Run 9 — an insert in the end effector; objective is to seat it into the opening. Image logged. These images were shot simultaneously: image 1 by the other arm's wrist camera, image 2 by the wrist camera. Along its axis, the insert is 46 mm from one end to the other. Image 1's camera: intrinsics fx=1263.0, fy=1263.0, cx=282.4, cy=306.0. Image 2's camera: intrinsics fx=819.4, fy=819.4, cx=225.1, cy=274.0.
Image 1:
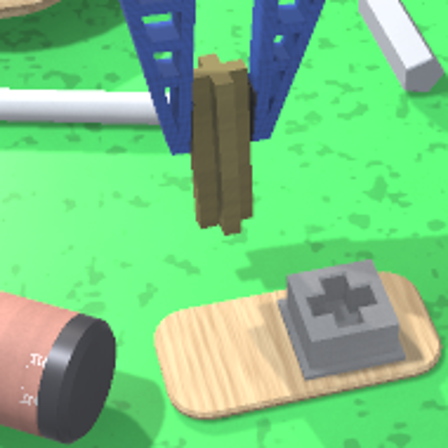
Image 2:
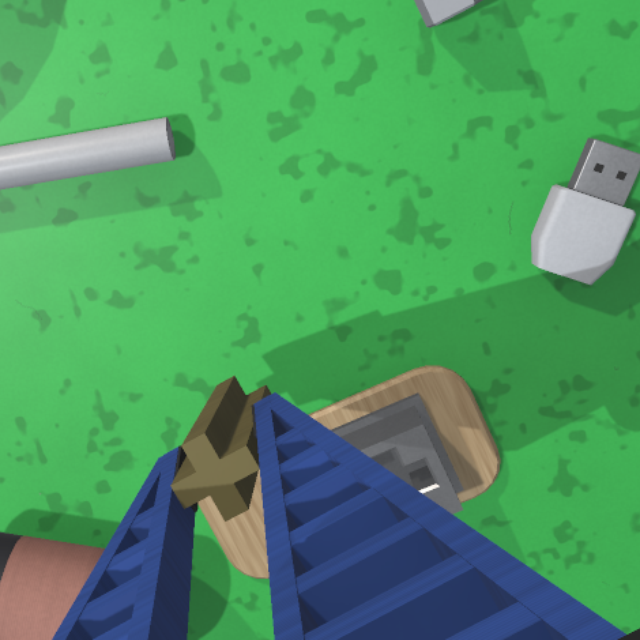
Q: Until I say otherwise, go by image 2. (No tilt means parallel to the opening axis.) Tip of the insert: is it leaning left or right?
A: Right.
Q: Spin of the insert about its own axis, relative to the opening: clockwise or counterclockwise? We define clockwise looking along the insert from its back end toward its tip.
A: Counterclockwise
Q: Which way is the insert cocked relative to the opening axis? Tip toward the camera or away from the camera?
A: Away
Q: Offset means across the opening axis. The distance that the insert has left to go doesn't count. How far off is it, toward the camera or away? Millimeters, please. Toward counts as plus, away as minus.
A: +24.3 mm
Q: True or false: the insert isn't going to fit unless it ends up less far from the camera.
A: False
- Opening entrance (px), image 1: x=342, y=299
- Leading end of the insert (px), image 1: x=224, y=218
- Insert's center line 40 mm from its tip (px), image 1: x=216, y=91
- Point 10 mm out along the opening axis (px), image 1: x=344, y=273
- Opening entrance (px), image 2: x=396, y=486
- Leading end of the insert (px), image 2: x=242, y=409
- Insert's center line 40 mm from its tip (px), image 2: x=219, y=465
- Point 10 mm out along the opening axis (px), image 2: x=402, y=508
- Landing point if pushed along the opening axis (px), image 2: x=242, y=404
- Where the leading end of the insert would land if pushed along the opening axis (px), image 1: x=225, y=226
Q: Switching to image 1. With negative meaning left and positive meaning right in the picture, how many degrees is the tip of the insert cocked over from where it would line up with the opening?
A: 2°
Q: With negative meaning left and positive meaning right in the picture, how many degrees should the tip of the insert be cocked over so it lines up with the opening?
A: -2°
